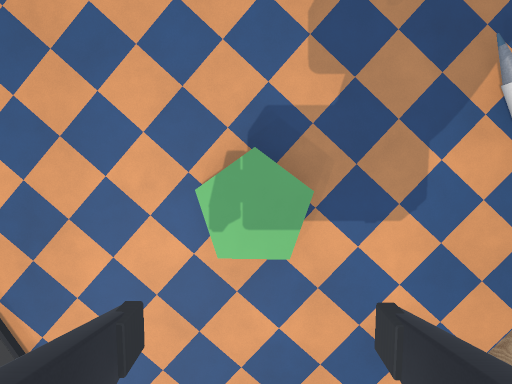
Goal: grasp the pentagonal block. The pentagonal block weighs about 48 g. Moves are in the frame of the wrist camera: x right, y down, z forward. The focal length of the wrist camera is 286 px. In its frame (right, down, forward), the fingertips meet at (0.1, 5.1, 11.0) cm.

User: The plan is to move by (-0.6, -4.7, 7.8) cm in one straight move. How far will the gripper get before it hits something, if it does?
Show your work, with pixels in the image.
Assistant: Path of the gripper's tip: (259, 325) to (249, 198)
Height above the table: 9.8 cm to 1.5 cm
Nothing is in the way.
Answer: All the way
